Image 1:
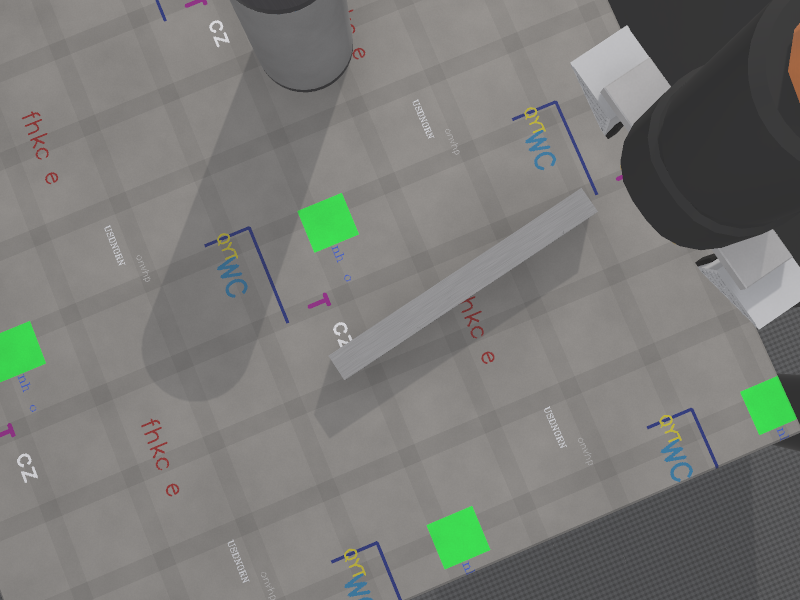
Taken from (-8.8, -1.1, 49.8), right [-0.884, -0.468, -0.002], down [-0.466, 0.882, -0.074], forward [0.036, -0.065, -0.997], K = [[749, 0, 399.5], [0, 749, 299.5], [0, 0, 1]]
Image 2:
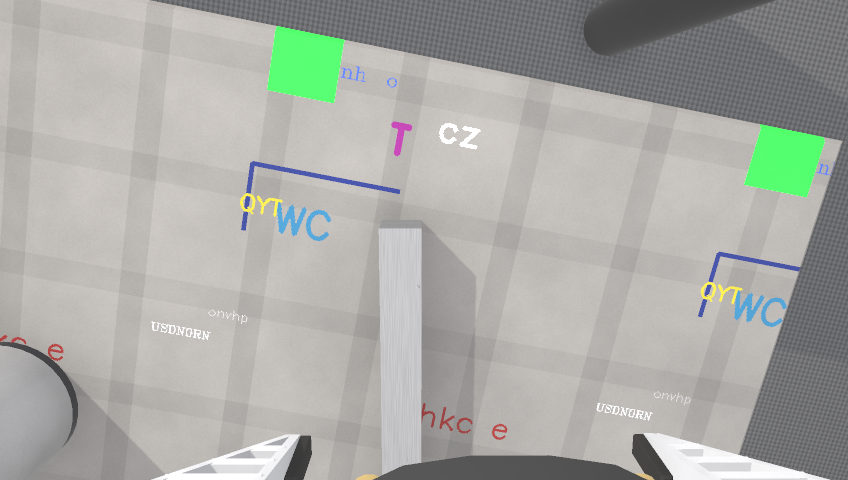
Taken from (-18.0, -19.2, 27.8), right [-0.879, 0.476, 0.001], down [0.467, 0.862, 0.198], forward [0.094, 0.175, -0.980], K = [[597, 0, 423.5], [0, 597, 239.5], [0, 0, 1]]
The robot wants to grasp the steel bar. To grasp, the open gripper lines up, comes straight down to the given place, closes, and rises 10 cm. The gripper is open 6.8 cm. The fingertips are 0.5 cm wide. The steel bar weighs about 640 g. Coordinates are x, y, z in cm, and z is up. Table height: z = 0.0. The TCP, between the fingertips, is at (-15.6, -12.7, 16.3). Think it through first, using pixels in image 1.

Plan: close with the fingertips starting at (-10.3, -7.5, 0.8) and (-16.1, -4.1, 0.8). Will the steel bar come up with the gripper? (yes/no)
Open fingertips: (466, 279) and (522, 367)
Their height above the table: 0.8 cm
Way in: a finger hits the steel bar at (465, 278).
Answer: no
